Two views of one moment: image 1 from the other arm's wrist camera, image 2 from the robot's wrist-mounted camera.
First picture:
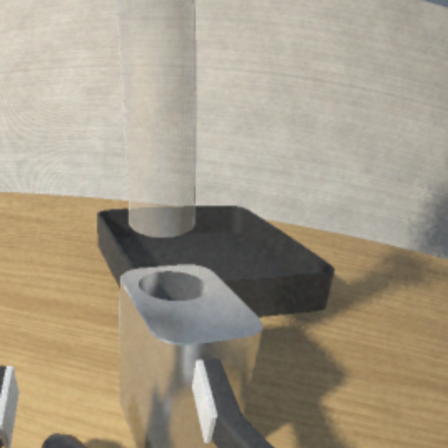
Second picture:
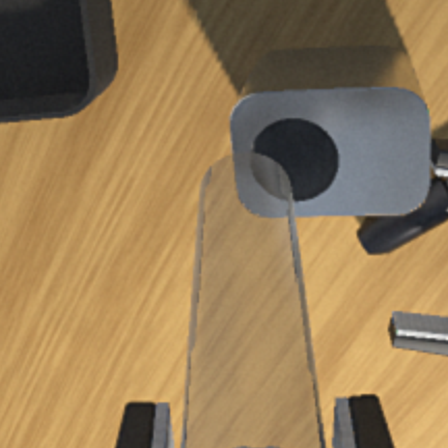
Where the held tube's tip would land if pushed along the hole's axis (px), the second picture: (253, 166)
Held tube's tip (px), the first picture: (162, 224)
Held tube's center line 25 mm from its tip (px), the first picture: (161, 167)

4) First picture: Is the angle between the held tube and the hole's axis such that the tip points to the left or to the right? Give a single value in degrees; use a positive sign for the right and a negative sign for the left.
2
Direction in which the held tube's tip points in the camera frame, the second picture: [-0.02, -0.64, 0.77]
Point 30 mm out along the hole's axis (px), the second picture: (287, 196)
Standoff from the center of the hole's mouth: 22.2 mm
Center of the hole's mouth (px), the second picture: (294, 160)
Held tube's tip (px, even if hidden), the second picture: (245, 192)

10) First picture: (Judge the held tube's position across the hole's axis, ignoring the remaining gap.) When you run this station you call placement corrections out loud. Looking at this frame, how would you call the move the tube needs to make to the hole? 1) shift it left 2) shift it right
2
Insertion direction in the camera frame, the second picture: [0.11, -0.57, 0.81]

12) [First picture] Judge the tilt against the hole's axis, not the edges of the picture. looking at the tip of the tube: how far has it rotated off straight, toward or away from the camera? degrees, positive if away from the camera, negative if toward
+9°

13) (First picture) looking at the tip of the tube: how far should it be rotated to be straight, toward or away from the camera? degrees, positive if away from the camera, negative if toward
-9°
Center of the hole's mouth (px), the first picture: (173, 285)

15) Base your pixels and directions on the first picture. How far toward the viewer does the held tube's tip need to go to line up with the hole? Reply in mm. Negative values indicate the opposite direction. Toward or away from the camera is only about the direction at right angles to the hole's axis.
11.5

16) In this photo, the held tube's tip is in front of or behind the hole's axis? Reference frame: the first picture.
Behind
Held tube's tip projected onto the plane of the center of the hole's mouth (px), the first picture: (159, 272)
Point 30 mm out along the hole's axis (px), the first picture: (177, 215)

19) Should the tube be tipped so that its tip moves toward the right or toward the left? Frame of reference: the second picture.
Its tip should move toward the right.

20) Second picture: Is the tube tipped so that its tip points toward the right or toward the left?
Its tip points toward the left.

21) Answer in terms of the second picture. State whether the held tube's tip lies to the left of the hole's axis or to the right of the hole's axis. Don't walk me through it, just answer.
Left
